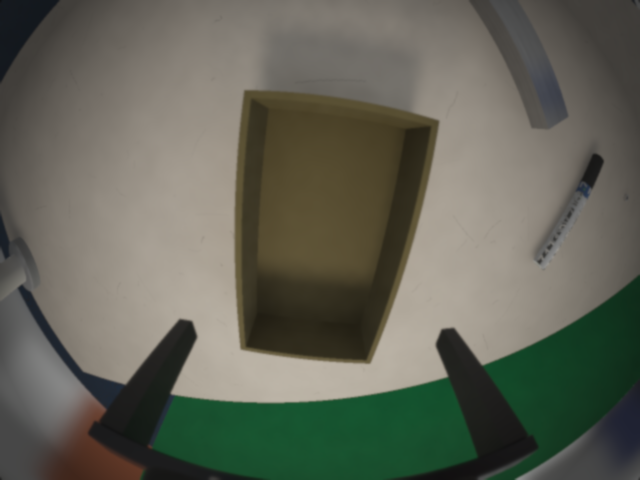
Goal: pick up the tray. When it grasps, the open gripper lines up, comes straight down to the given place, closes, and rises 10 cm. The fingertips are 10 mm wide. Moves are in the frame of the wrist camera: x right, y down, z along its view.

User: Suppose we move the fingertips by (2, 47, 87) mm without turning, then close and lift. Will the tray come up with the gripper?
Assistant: No.
